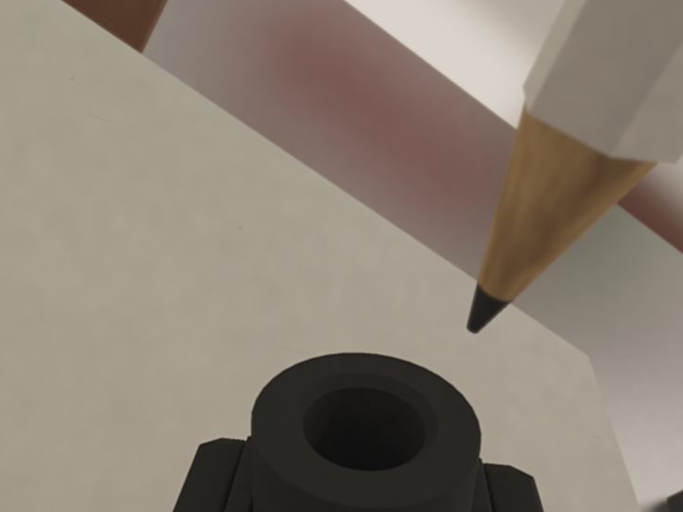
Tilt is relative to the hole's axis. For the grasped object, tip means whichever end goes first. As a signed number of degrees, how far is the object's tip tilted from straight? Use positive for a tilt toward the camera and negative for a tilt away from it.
-10°
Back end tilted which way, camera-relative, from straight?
Toward the camera.
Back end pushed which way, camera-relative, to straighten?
Away from the camera.
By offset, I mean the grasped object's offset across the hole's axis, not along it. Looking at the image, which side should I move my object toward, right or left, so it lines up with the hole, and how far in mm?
Left, 7 mm
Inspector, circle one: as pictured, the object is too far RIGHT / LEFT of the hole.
Right
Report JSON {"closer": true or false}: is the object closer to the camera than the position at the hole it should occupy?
{"closer": true}
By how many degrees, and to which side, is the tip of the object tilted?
16° to the left
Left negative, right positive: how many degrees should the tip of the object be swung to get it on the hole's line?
16°
